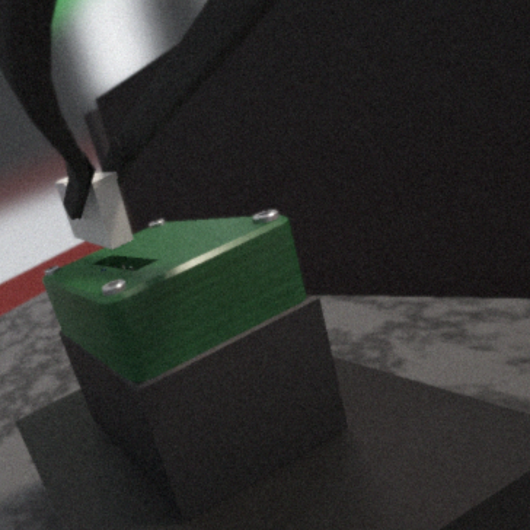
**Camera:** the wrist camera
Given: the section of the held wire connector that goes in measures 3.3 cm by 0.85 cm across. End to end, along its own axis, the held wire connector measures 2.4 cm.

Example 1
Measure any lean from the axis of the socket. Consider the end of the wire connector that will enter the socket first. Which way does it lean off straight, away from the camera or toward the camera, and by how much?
Away from the camera, 8.1°

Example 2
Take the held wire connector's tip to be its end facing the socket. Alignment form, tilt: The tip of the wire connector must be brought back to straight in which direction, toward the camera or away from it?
The tip must be brought back 8.1° toward the camera.

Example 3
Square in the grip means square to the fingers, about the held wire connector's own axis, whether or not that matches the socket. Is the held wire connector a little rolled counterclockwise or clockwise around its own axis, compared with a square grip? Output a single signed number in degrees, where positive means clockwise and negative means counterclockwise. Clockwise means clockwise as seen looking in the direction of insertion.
0.0

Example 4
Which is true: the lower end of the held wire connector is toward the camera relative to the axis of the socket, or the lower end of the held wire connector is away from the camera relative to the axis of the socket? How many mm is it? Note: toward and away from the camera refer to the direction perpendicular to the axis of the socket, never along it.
Away, 17 mm

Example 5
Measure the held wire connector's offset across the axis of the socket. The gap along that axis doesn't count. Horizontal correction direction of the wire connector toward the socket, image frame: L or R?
R

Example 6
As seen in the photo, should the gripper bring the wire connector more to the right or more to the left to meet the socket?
It should bring it more to the right.

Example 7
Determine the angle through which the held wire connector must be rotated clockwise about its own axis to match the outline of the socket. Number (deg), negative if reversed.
0.0

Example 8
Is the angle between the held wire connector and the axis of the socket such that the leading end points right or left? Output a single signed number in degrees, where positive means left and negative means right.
1.6

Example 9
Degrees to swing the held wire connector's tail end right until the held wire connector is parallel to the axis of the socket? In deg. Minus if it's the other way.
-1.6
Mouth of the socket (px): [121, 262]
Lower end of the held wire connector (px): [101, 238]
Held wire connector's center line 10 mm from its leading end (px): [93, 214]
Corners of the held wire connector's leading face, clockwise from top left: [74, 237], [91, 229], [133, 240], [112, 250]
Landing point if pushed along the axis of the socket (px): [107, 256]
